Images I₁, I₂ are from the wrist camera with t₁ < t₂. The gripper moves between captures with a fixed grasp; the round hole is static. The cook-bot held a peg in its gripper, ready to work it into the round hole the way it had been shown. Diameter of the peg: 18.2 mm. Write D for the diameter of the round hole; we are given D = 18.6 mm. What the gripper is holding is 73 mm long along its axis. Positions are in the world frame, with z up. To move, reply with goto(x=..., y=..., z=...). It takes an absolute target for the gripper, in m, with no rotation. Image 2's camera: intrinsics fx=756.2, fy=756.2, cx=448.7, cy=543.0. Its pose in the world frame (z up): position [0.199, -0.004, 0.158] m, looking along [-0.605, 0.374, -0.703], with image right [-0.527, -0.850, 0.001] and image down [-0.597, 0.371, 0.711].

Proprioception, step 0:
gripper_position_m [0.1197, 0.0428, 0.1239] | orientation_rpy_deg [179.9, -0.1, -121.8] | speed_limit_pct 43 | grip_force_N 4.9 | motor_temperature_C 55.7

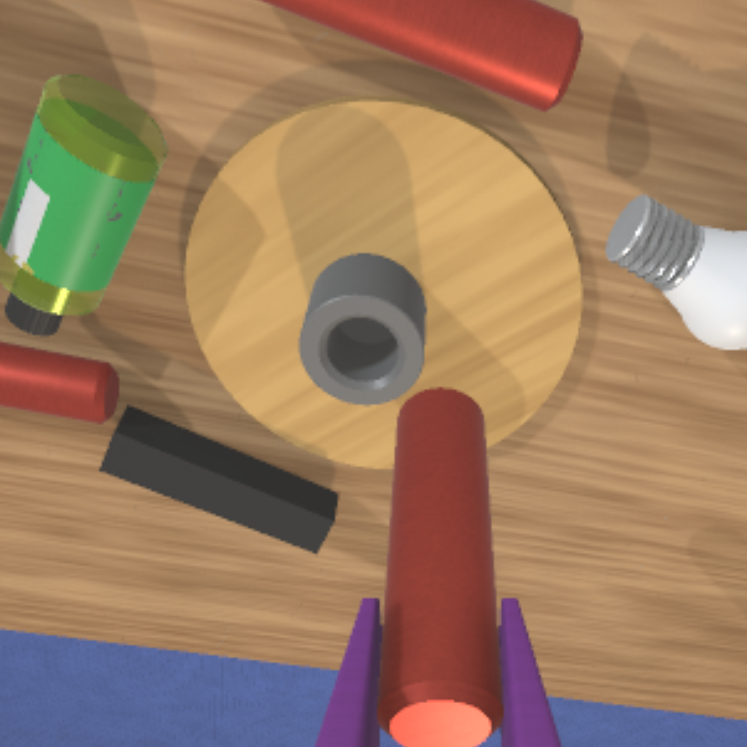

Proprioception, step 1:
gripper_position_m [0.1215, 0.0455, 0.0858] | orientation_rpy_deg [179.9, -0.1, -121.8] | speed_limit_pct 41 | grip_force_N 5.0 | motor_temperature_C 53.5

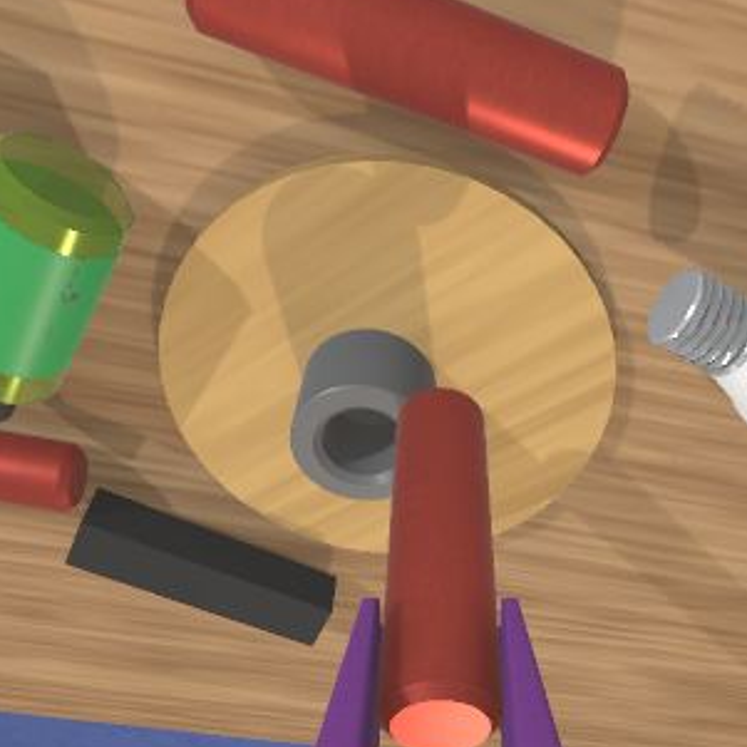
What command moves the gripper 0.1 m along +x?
goto(x=0.2215, y=0.0455, z=0.0858)
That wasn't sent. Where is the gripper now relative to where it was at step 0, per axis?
[0.0018, 0.0027, -0.0381]
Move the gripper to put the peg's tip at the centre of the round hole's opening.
goto(x=0.1230, y=0.0647, z=0.0841)
